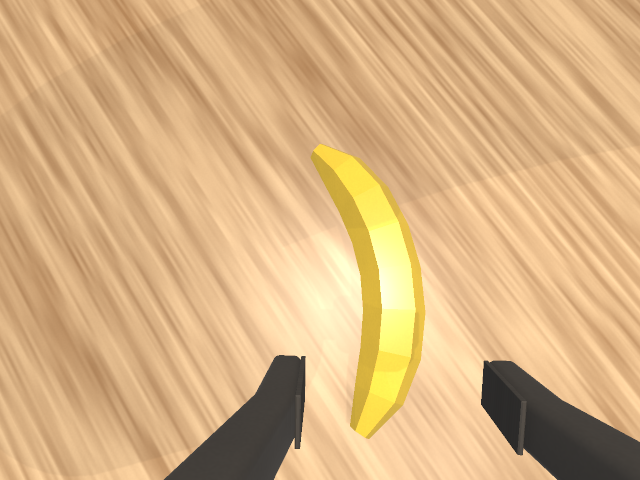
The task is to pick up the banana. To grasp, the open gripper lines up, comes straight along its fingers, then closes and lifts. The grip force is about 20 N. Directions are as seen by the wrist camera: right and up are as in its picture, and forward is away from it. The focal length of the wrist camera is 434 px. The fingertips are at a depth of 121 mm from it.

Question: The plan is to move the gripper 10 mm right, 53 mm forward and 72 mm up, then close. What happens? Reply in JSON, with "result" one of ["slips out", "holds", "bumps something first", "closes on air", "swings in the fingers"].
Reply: {"result": "closes on air"}

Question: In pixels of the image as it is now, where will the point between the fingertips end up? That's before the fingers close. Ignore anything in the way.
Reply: (395, 157)

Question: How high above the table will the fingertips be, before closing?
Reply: 33 mm
